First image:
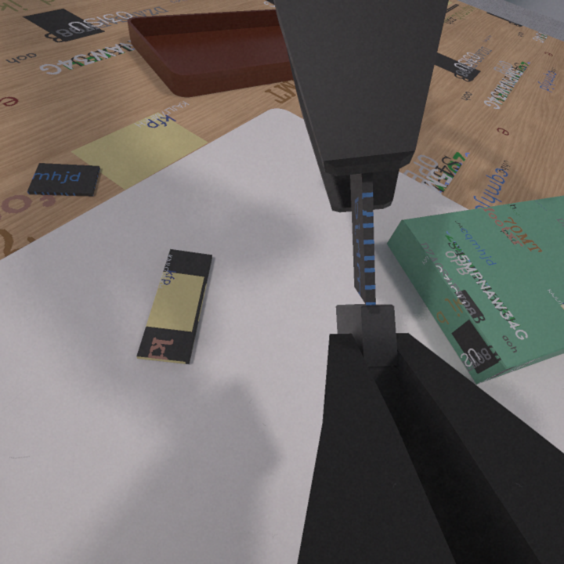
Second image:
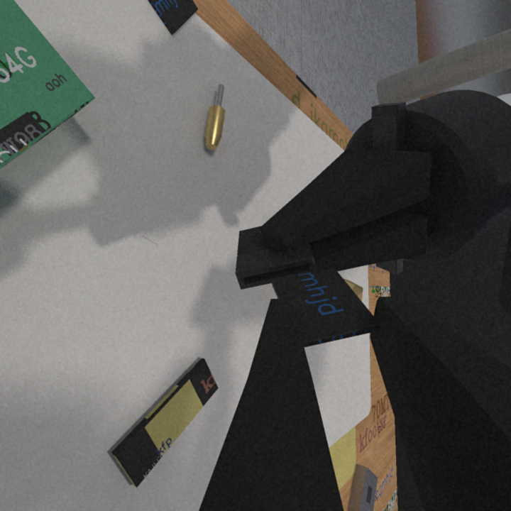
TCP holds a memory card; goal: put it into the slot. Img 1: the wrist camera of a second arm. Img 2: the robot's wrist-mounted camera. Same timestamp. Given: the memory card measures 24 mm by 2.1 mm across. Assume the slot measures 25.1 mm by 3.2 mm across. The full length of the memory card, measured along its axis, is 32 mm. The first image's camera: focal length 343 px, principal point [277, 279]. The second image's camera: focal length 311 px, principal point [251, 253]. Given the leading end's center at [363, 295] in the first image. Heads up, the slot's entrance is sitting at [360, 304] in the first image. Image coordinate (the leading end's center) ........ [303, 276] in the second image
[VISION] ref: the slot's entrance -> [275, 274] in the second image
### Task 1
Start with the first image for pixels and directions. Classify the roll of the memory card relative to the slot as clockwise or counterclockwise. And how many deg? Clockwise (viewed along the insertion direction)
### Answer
clockwise, 8.8°
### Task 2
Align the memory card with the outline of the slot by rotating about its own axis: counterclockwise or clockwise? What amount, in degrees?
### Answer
counterclockwise, 8.8°
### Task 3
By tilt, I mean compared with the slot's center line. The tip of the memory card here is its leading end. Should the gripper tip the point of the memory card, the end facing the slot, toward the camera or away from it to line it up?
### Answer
Toward the camera
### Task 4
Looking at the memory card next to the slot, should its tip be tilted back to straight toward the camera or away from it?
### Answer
Its tip should be tilted back toward the camera.
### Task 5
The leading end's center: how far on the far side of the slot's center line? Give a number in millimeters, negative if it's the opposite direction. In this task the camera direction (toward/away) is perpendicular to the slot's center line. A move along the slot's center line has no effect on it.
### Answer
-9.9
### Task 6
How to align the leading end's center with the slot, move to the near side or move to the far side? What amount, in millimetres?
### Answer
far side, 9.9 mm
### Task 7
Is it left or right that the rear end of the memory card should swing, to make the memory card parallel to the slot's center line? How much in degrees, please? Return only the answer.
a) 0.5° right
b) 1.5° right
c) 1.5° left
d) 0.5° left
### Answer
c
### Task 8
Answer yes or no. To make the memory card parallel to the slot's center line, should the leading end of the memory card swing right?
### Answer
yes
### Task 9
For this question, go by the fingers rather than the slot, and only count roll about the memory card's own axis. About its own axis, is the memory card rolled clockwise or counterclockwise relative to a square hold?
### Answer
counterclockwise
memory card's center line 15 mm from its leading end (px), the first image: [361, 233]
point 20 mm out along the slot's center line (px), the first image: [355, 232]
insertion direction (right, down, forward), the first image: [0.04, 1.00, -0.07]
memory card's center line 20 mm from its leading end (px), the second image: [324, 310]
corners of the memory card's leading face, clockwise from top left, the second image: [271, 280], [334, 267], [334, 272], [271, 284]
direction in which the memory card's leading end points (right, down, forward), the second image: [-0.18, -0.47, 0.86]
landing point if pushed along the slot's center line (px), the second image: [302, 272]
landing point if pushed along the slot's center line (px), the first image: [364, 305]
